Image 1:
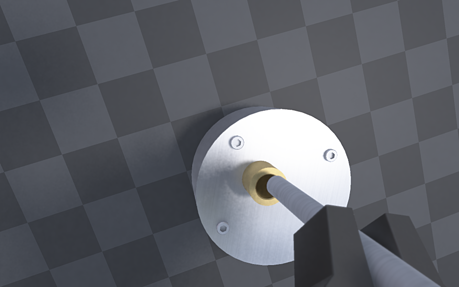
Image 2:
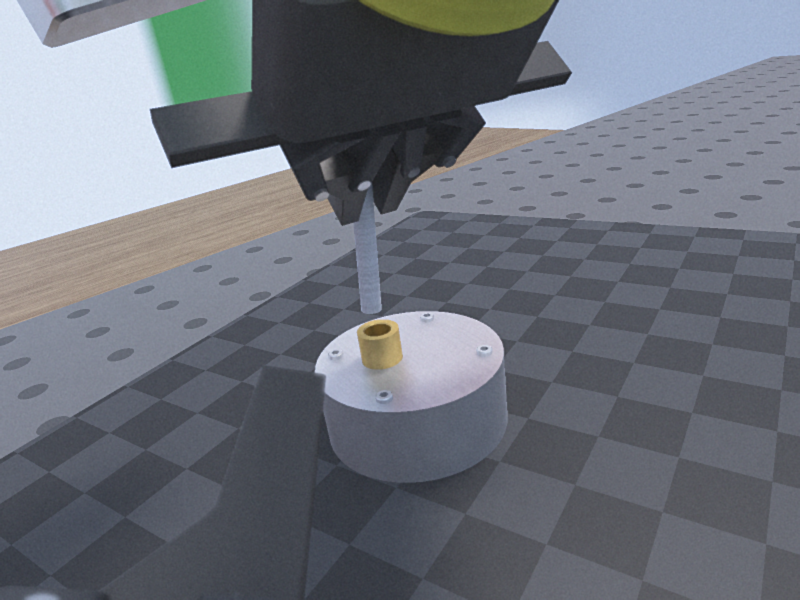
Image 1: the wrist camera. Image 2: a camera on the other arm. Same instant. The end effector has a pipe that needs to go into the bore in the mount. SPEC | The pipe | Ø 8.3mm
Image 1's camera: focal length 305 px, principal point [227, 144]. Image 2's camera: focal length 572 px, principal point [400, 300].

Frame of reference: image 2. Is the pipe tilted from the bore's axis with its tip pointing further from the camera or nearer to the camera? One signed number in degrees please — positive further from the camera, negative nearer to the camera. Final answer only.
-1
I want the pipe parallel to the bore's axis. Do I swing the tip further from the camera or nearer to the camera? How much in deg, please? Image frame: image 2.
Further, 1 degree
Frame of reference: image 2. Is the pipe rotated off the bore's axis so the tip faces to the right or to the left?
Left
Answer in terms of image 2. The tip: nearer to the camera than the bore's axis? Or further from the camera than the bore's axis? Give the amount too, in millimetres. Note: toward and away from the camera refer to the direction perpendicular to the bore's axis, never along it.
Further, 3 mm
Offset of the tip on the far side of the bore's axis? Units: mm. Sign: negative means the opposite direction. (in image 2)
3
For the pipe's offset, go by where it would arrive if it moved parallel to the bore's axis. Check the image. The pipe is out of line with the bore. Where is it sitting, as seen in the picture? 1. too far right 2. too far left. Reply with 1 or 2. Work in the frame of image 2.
2
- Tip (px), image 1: [276, 185]
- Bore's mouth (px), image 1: [268, 186]
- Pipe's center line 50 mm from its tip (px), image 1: [354, 247]
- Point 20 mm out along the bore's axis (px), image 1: [285, 202]
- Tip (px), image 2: [371, 309]
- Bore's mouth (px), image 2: [377, 329]
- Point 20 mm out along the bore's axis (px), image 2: [370, 284]
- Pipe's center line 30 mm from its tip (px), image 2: [365, 239]
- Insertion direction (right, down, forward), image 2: [0.13, 0.90, 0.42]
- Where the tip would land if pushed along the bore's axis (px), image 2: [374, 326]
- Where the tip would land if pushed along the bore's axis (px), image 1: [270, 179]
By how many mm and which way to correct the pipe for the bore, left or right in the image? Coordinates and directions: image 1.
1 mm left
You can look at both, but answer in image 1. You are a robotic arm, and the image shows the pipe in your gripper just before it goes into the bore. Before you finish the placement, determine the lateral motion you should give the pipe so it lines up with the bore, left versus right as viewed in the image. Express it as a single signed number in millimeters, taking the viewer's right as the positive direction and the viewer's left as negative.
-1 mm
